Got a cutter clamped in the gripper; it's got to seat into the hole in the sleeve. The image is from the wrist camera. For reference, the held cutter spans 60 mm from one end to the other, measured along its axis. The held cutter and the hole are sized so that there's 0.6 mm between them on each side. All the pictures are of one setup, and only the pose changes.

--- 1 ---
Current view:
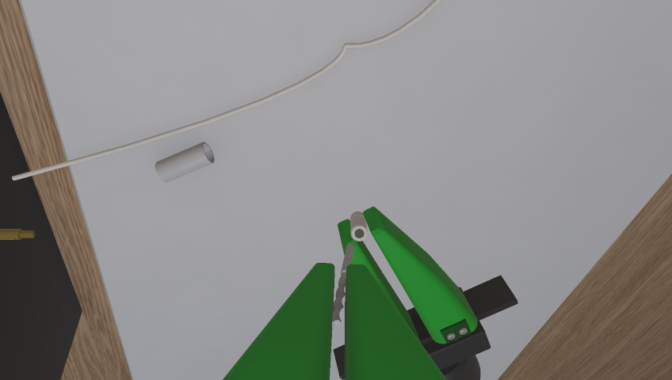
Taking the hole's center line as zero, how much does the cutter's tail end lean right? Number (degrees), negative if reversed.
-5
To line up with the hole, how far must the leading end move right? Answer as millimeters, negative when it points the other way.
4.2
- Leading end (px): (350, 247)
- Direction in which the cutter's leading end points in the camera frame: [0.10, -0.21, 0.97]

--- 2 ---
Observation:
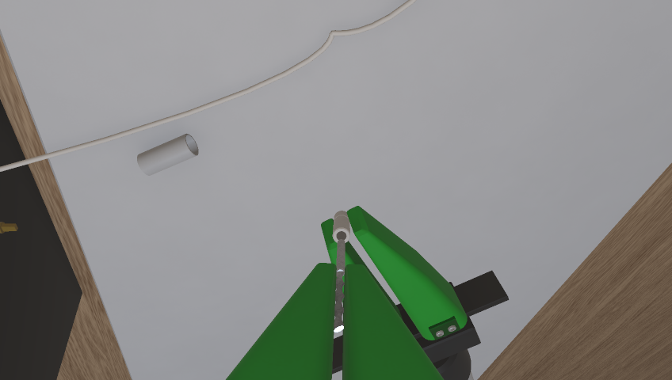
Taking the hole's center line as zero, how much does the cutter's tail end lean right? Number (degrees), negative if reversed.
0
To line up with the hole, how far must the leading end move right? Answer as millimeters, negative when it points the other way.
0.0
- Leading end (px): (341, 242)
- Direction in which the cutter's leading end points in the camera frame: [0.02, -0.27, 0.96]
